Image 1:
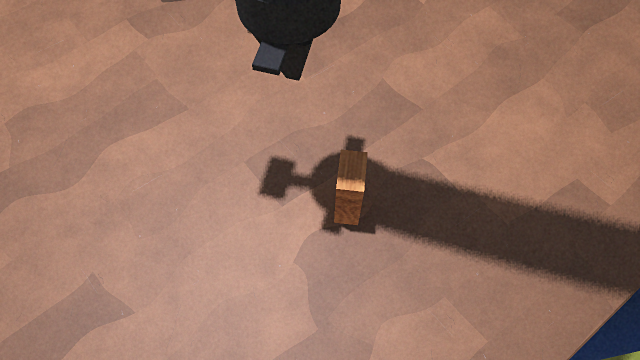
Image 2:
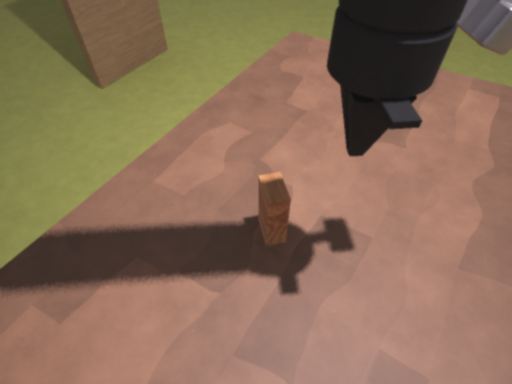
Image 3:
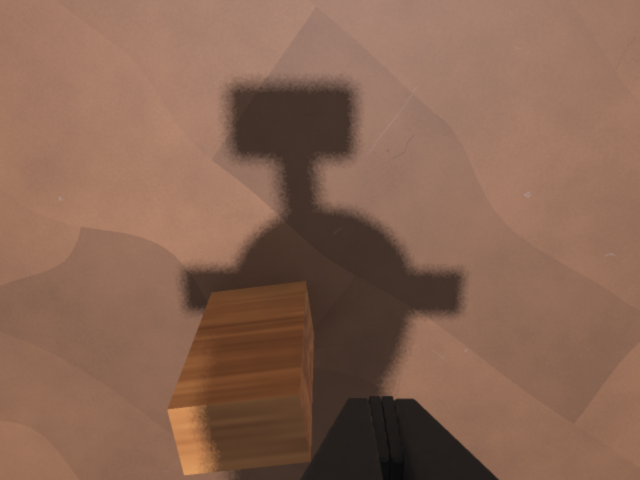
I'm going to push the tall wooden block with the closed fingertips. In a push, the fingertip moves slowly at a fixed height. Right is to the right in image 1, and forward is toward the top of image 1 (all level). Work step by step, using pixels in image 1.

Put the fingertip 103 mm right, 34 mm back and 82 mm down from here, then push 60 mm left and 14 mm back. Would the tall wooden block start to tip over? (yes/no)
Center of mass: (349, 189)
Path: (412, 162) to (346, 176)
The push is 71 mm up, and the edge of the base is 13 mm past the center of mass.
Tipping takes table friction over about 0.2, and most tables have more.
Answer: yes
